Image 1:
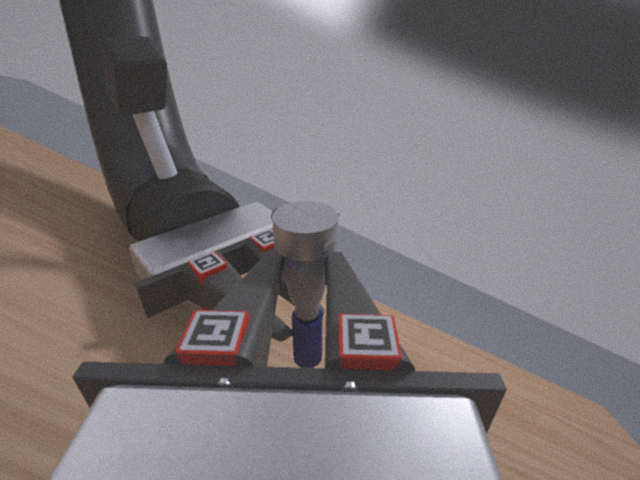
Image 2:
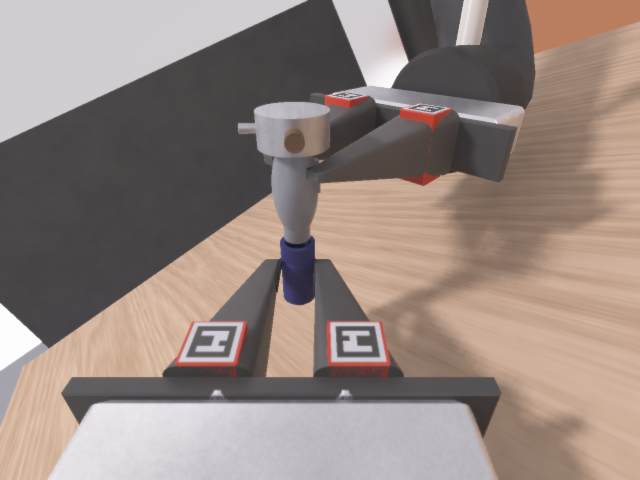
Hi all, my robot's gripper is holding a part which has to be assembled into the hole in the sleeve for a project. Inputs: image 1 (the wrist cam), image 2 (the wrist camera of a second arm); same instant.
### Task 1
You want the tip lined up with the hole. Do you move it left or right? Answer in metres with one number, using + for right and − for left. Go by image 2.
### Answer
0.0000
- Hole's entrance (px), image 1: x=307, y=315
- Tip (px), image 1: x=307, y=312
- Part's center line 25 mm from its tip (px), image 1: x=306, y=273
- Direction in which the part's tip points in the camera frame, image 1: [-0.01, 0.84, 0.54]
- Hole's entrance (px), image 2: x=297, y=241
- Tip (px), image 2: x=297, y=237
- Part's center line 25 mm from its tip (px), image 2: x=295, y=186
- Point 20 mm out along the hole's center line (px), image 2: x=296, y=201
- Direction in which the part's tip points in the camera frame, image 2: [0.00, 0.85, 0.53]
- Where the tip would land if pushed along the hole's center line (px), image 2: x=297, y=241
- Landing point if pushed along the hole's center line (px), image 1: x=307, y=315
